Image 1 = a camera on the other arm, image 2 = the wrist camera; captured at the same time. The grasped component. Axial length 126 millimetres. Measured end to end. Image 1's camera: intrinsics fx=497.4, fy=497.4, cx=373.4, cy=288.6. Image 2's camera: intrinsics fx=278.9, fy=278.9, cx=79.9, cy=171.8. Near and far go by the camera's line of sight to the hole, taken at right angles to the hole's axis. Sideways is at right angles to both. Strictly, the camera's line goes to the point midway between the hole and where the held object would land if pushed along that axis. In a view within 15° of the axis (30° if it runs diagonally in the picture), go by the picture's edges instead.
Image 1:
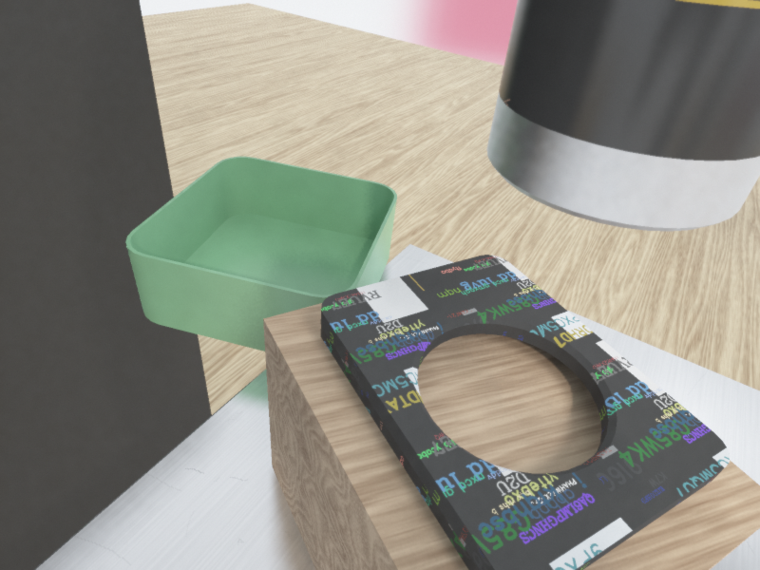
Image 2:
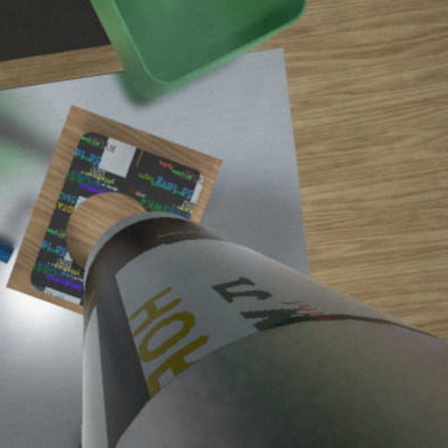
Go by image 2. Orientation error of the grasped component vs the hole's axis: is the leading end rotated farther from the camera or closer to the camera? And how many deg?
2° farther
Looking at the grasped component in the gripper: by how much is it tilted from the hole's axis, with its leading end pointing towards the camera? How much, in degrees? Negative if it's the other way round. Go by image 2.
-2
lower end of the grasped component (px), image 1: (604, 173)
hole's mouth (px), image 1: (512, 383)
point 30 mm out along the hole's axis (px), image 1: (538, 318)
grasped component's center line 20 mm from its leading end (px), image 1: (633, 95)
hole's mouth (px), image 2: (110, 237)
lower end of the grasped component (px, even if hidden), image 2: (153, 280)
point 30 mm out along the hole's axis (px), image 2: (115, 251)
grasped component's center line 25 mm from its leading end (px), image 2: (170, 307)
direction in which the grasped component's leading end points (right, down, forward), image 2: [0.02, -0.01, 1.00]
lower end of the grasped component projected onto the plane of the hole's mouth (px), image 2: (126, 236)
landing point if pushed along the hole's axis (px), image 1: (525, 364)
